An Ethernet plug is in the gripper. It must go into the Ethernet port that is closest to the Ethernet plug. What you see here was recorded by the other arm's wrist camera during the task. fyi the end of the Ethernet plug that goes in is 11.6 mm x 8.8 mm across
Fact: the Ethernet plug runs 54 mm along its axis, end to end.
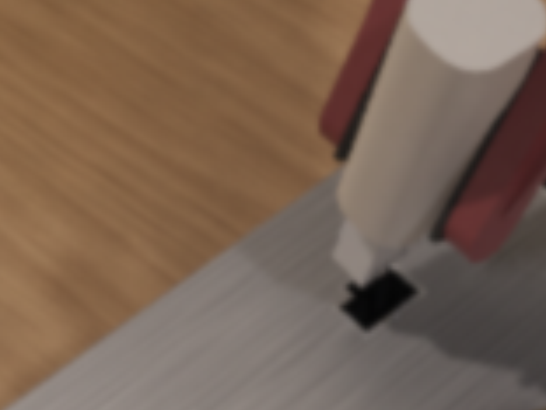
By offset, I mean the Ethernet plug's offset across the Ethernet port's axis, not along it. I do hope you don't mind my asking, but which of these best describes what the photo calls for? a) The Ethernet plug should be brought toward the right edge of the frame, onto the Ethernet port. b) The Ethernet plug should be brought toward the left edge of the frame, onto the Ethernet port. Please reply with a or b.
a

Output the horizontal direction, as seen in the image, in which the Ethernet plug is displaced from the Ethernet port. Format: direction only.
left

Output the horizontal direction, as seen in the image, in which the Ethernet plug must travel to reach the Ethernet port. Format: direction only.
right

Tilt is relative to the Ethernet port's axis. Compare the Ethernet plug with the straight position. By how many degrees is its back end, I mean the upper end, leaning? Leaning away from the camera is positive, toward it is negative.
-3°

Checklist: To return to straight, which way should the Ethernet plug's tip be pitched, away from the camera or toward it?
The tip should be pitched 3° toward the camera.

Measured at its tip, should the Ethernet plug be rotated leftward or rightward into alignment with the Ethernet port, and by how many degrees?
Rightward, 13°

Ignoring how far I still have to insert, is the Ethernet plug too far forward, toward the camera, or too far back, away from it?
It's too far back.

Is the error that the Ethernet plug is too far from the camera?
Yes
